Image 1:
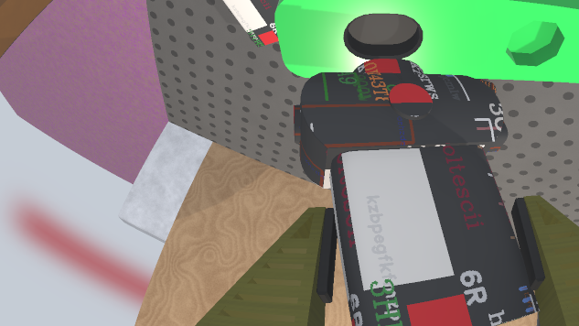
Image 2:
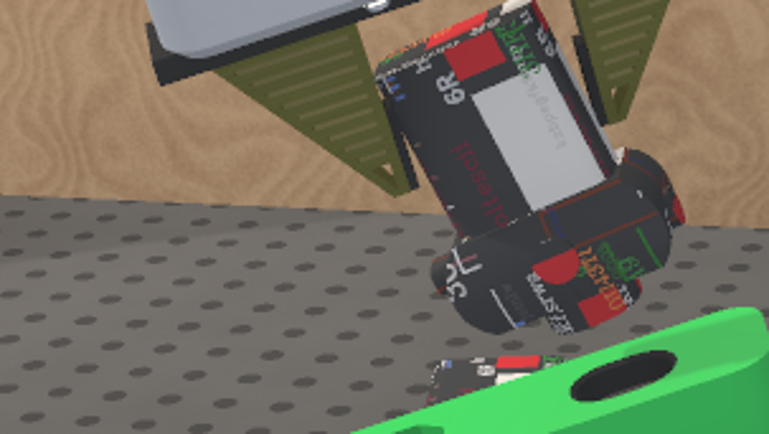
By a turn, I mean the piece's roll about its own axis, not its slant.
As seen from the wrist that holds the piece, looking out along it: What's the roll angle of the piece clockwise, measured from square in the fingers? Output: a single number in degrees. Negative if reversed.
16
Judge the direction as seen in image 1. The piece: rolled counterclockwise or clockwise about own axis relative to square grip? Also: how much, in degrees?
16 deg clockwise
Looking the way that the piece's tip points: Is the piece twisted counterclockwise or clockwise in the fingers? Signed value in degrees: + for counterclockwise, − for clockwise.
-16
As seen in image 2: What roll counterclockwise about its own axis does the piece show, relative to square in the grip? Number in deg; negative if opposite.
-16
